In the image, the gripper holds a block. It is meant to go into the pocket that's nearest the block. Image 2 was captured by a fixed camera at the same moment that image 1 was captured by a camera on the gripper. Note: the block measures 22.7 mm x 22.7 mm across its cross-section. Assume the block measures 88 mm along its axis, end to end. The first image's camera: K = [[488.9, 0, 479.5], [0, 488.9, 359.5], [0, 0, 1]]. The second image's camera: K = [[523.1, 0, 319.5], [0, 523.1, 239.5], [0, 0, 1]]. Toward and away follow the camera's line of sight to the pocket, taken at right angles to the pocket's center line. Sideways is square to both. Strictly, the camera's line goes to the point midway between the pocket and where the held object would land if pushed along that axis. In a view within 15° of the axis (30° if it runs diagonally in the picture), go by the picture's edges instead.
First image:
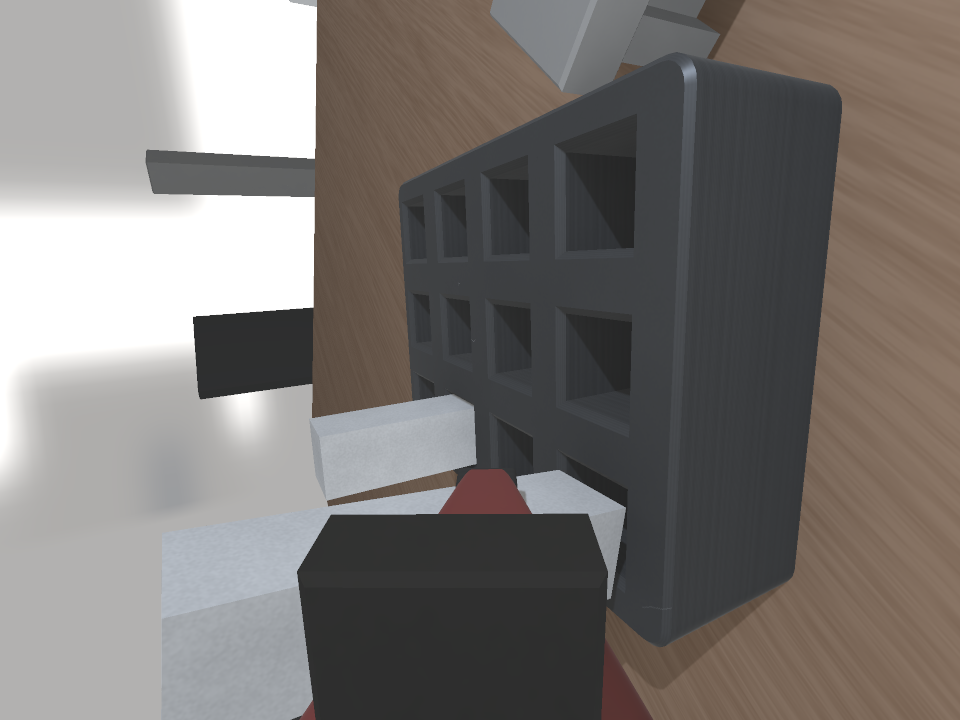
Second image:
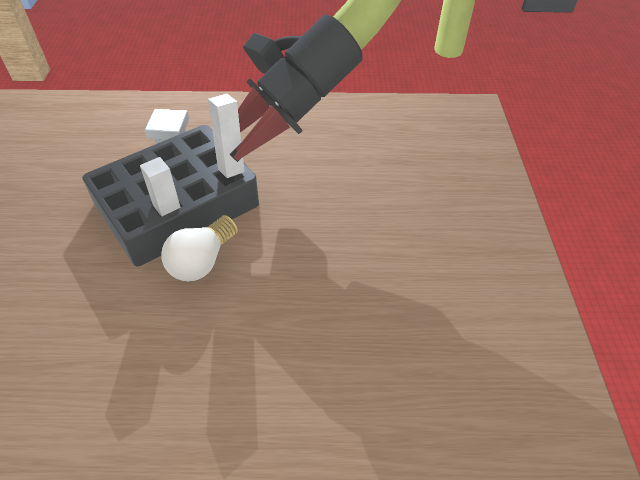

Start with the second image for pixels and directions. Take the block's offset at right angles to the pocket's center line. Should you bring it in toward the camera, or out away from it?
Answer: In toward the camera
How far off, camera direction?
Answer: 2 mm too far from the camera.
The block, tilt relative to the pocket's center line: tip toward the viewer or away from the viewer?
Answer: Toward
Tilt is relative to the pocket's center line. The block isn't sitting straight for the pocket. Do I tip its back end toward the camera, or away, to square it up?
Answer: Toward
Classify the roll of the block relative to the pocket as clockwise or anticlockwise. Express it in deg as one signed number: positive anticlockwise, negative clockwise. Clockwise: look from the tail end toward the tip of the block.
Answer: -2
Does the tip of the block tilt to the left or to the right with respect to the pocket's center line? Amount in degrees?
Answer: Left, 1 degree
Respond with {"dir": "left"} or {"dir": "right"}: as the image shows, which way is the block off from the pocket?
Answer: {"dir": "right"}
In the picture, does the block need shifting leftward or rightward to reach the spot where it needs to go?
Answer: It needs shifting leftward.
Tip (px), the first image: [583, 530]
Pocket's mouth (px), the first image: [588, 515]
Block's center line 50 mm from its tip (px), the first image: [396, 578]
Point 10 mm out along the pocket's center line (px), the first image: [556, 526]
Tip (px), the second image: [231, 170]
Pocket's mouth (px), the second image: [228, 175]
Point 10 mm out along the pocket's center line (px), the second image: [227, 168]
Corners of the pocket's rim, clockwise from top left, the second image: [214, 173], [232, 165], [242, 176], [224, 185]
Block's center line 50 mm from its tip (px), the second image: [226, 132]
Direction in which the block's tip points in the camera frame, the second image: [0.00, 0.76, 0.65]
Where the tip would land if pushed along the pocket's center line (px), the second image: [231, 173]
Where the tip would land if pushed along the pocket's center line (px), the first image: [599, 524]
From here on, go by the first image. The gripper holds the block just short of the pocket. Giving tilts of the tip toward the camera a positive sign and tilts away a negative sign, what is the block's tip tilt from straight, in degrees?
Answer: -9°
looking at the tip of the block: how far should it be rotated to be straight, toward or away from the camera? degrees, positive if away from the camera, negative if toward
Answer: -9°
